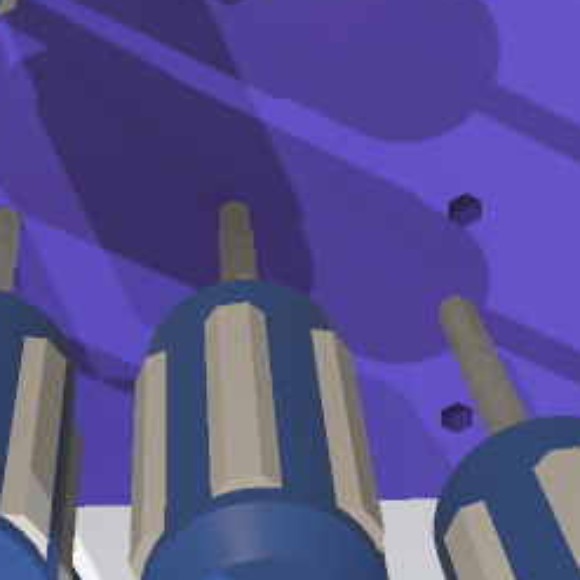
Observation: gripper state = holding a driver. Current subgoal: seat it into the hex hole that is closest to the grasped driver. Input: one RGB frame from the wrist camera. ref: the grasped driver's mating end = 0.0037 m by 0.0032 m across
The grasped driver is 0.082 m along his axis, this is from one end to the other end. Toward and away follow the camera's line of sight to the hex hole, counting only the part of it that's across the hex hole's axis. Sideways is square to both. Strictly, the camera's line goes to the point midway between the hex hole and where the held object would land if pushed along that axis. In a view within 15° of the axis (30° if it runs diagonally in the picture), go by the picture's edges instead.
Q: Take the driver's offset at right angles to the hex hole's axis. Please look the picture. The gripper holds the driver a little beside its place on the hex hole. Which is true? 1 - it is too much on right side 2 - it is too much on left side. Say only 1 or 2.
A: 2
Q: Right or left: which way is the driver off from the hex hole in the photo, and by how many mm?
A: Left, 4 mm
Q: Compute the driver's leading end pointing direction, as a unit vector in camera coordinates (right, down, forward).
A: [-0.03, -0.39, 0.92]
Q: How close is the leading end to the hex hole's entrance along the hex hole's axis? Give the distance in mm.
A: 23 mm
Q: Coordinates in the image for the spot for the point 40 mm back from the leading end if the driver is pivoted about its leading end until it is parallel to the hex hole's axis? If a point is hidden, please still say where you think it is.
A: (522, 528)
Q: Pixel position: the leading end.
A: (455, 310)
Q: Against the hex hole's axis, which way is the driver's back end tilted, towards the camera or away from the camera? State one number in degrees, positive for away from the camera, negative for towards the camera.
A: -1
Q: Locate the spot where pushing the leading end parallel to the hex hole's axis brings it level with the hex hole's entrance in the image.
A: (427, 219)
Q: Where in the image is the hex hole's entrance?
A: (464, 210)
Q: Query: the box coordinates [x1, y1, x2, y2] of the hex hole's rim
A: [448, 193, 481, 226]
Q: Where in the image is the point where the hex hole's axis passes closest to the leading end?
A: (496, 300)
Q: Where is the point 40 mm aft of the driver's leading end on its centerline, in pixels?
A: (548, 515)
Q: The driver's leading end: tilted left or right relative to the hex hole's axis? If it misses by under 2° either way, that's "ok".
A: left
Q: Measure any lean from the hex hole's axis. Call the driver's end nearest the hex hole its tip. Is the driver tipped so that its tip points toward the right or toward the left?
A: Its tip points toward the left.
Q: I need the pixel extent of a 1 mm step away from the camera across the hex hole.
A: 8.4
